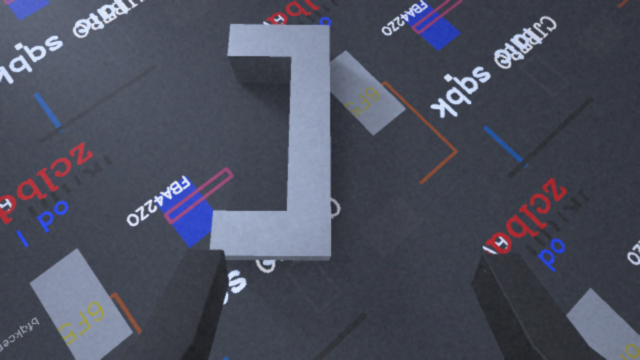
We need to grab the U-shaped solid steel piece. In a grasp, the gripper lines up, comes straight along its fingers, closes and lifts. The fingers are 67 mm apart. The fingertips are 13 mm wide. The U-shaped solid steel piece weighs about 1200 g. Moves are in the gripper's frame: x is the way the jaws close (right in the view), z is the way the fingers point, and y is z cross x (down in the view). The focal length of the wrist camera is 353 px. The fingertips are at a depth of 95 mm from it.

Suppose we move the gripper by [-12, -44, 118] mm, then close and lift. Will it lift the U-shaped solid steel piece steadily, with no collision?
No.

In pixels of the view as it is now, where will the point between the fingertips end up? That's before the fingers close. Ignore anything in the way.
[314, 18]
